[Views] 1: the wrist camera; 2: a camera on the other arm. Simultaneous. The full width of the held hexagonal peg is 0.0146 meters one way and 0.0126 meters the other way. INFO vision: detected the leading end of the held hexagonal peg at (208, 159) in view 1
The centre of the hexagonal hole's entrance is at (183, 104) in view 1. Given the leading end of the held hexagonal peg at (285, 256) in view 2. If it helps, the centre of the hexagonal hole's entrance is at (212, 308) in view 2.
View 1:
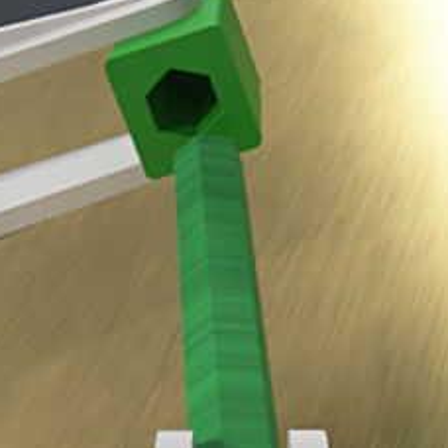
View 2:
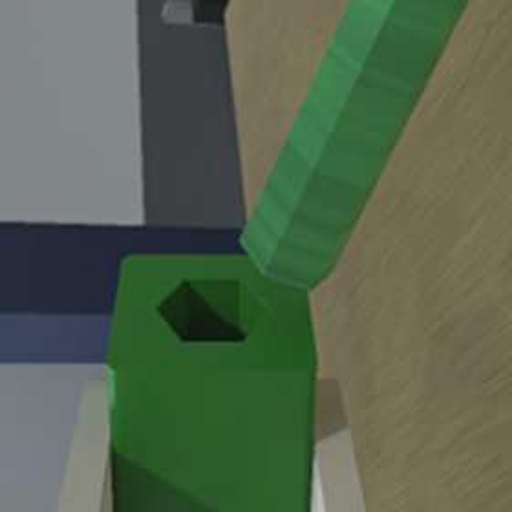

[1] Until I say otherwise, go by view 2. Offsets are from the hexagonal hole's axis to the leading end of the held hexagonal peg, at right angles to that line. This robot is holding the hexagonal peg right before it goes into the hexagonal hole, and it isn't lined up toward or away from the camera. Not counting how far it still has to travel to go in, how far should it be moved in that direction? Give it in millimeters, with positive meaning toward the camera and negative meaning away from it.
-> +2.6 mm
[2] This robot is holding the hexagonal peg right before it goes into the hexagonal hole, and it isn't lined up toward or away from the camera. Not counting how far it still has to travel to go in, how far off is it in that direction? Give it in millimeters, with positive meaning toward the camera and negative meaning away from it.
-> -2.6 mm
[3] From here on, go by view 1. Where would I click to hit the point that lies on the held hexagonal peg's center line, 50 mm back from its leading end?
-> (227, 365)
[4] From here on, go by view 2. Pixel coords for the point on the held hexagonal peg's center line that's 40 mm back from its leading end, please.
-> (401, 16)
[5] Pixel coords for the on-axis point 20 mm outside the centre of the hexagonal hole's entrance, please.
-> (213, 187)
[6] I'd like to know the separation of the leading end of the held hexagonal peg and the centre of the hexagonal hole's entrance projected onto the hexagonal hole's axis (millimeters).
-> 7.4 mm
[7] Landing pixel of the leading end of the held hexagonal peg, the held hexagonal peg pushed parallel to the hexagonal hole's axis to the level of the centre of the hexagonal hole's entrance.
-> (284, 299)
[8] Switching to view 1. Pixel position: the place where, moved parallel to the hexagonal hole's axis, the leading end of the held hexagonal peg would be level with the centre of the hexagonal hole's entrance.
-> (209, 145)
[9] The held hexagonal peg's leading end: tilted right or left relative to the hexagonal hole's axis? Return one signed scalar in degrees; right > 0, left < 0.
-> -8
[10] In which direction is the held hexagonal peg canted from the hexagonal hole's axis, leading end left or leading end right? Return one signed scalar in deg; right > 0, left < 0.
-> -8
